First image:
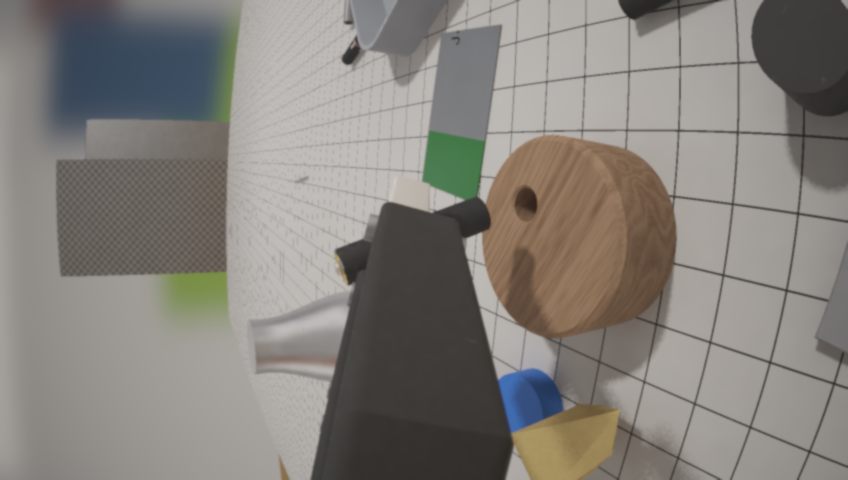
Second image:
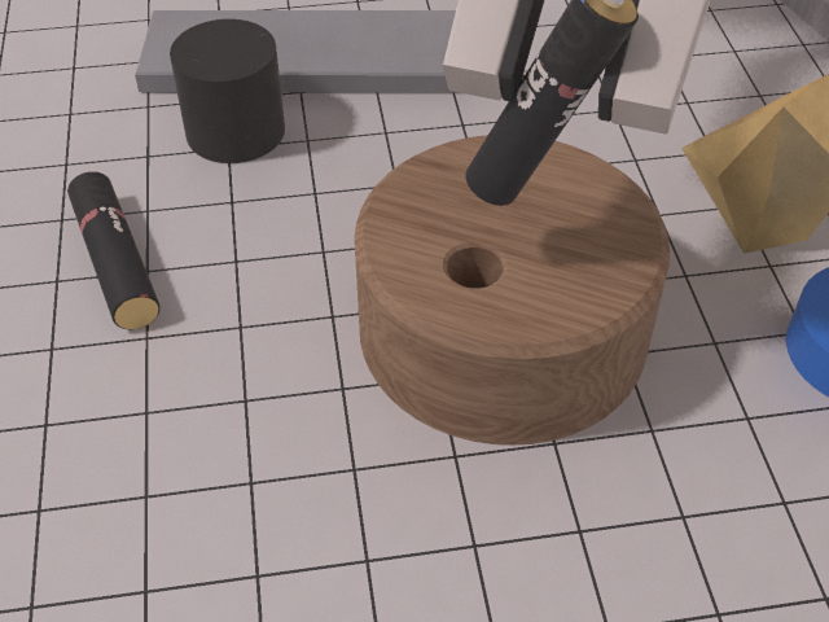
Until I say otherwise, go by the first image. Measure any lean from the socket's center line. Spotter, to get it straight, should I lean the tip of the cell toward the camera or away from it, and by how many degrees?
Away from the camera, 10°

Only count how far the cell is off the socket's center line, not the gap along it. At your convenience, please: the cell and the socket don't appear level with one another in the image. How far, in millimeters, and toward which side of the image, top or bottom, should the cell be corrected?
Toward the top, 2.8 mm

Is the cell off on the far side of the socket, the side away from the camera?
No

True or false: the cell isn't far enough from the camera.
True

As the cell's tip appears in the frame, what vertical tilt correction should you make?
Tip tilted down
